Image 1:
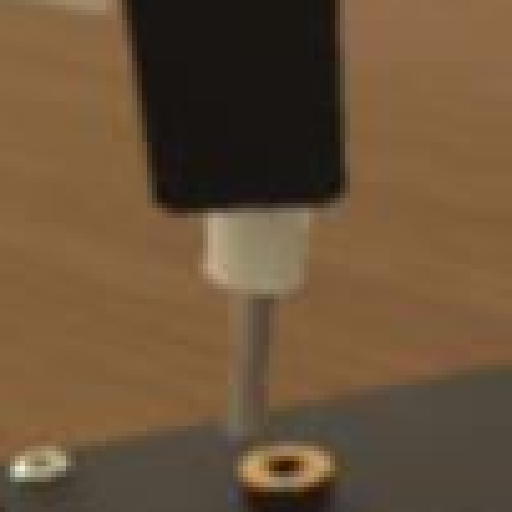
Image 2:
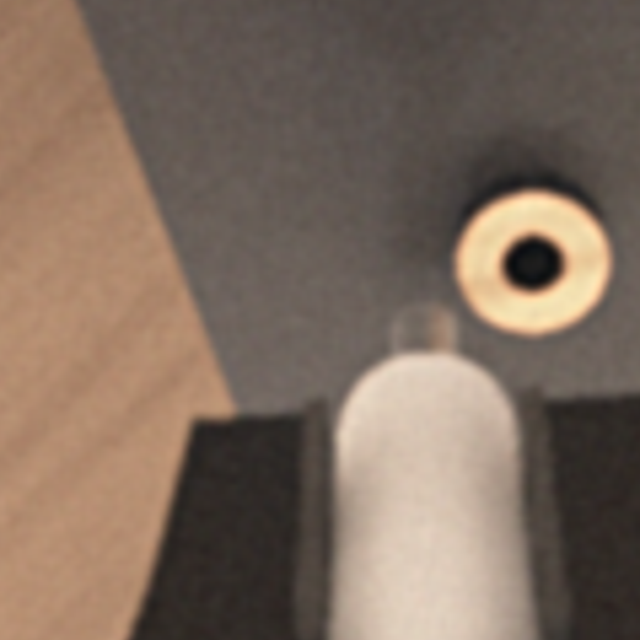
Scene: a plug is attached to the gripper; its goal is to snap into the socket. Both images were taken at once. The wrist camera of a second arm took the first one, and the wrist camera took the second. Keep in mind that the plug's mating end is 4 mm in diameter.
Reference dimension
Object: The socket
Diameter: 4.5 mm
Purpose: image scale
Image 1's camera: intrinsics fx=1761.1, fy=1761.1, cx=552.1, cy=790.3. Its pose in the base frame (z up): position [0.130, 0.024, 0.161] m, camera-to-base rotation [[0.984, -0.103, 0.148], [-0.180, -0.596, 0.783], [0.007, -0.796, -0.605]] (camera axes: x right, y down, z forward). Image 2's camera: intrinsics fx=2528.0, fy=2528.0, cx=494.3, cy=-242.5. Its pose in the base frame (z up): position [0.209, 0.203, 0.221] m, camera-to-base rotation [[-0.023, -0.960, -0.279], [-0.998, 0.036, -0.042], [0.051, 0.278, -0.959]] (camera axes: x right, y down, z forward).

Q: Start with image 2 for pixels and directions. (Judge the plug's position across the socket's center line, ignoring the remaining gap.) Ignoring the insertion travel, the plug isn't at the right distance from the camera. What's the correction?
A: Bring it closer to the camera.
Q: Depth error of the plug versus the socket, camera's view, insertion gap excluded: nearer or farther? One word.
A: farther
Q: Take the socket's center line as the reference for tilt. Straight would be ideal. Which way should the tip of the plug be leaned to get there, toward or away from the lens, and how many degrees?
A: Toward the lens, 9°
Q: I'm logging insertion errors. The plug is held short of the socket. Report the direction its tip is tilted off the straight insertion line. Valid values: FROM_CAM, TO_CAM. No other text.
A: FROM_CAM
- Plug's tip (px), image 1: (244, 436)
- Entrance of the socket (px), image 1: (285, 466)
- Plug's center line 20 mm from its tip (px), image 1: (256, 256)
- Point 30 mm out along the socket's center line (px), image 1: (258, 181)
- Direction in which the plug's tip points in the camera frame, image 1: [-0.16, 0.81, 0.57]
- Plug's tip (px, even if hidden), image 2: (423, 326)
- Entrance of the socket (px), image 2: (533, 263)
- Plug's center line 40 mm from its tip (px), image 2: (432, 617)
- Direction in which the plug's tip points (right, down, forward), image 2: [-0.04, -0.13, 0.99]
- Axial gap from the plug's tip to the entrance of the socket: 0.4 mm
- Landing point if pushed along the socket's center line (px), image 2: (423, 324)
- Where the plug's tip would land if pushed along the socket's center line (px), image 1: (244, 440)
